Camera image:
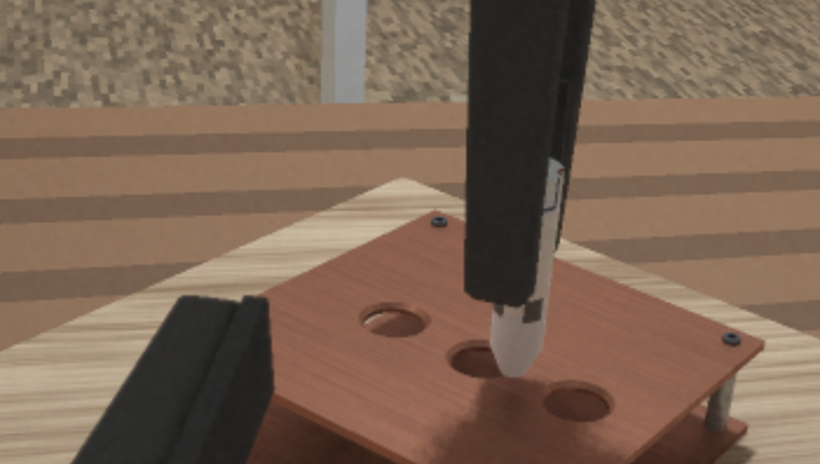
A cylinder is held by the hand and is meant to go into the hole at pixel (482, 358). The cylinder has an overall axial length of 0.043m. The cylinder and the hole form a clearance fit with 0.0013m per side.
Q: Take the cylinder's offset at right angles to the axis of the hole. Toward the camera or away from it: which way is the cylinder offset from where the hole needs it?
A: Toward

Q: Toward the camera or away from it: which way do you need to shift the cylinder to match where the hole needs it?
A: Away

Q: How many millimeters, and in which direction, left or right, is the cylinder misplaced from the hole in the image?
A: 6.1 mm, right
